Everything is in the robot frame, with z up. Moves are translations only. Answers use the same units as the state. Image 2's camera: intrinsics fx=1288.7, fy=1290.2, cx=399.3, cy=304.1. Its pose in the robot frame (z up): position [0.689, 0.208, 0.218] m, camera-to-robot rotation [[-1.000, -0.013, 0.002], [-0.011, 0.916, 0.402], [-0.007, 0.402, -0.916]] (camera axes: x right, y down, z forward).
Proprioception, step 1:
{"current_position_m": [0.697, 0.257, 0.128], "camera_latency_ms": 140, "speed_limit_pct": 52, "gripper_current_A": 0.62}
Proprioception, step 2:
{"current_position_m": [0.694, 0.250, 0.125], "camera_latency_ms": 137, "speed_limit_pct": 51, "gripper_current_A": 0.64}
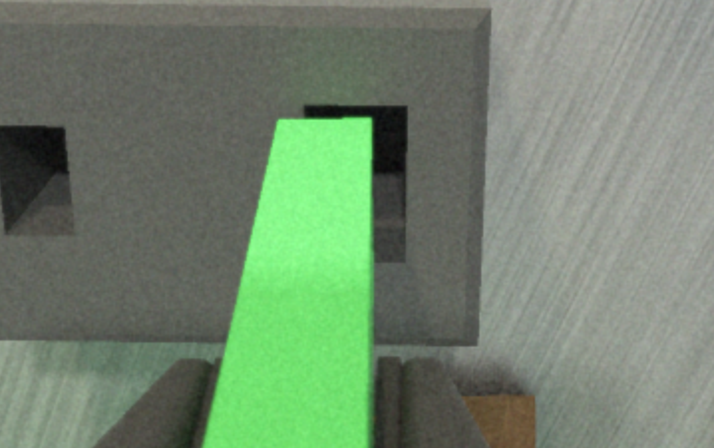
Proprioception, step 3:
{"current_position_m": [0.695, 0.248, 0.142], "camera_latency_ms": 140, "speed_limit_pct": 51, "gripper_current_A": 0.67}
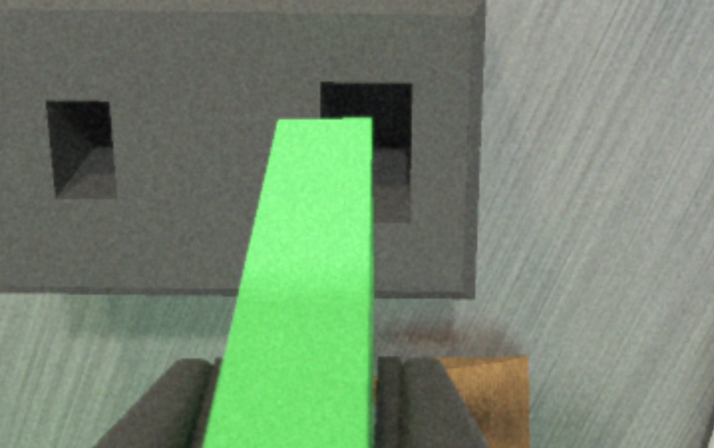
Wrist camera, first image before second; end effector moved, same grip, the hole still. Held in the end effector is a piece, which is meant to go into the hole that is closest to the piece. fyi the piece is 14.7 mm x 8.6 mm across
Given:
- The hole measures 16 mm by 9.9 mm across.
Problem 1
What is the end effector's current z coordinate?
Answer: 0.142
